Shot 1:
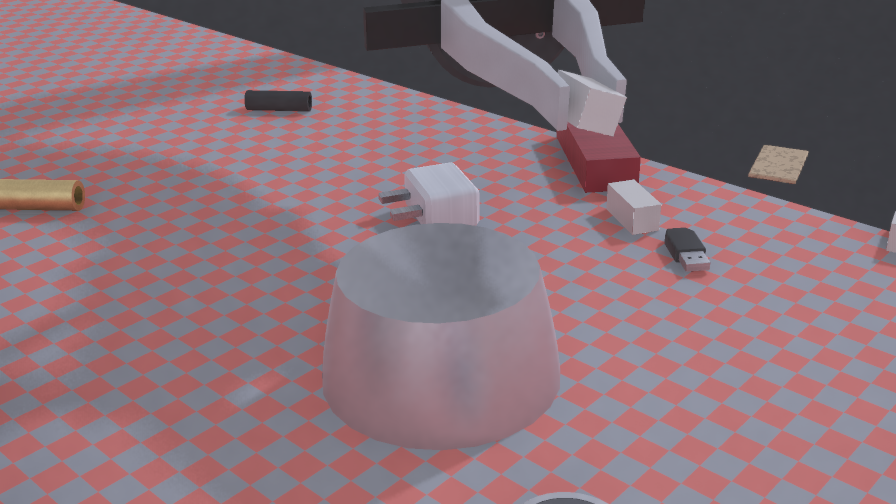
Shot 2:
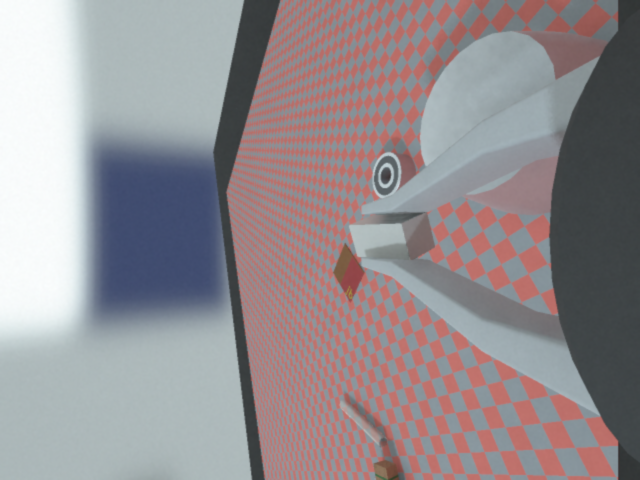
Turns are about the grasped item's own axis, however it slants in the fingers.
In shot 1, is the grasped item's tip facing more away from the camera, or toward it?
Toward

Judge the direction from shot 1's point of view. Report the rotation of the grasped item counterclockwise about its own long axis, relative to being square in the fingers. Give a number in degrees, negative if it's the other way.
-19.6

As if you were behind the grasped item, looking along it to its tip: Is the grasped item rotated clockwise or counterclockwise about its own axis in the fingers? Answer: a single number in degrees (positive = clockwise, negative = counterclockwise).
-19.6

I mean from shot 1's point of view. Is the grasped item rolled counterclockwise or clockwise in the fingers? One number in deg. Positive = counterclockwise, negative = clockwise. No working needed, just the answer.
-19.6

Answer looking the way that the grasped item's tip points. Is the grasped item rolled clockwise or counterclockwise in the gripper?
Counterclockwise
